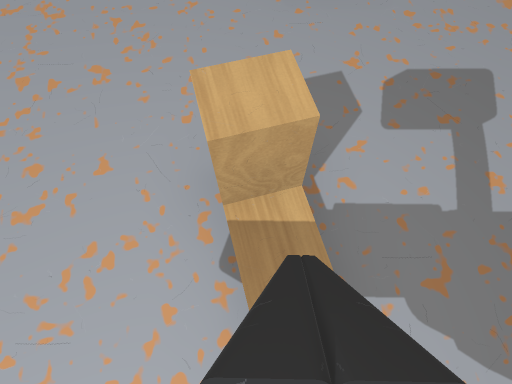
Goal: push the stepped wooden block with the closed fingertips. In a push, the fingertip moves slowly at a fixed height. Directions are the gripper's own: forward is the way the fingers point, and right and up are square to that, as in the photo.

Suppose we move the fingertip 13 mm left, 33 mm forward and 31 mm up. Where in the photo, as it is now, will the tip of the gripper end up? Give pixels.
(260, 150)

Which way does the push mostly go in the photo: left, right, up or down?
up

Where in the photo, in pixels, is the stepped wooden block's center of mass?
(264, 192)

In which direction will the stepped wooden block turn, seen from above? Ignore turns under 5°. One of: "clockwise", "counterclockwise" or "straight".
straight

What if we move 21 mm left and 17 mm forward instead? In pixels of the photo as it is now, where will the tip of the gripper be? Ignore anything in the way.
(240, 242)

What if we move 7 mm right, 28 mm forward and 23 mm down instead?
(305, 274)
